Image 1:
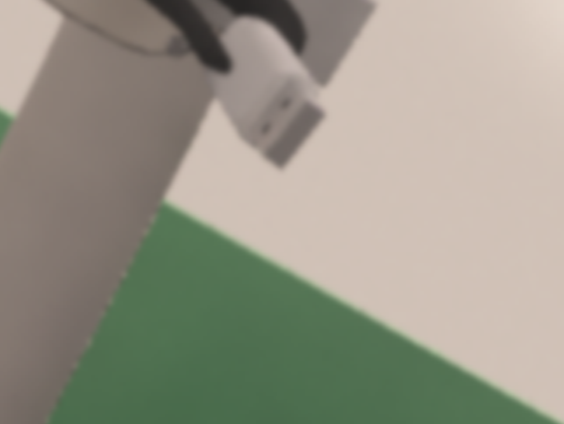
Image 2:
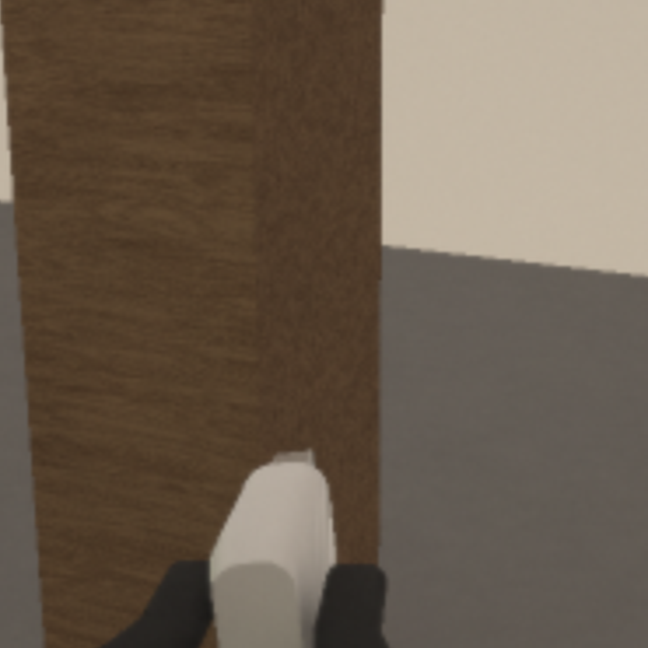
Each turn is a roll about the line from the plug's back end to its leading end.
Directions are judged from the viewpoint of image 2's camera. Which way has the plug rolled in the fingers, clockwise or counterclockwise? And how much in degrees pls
7° counterclockwise

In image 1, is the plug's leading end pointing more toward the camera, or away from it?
Toward

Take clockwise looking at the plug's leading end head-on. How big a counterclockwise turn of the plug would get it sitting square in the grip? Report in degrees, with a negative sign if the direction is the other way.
7
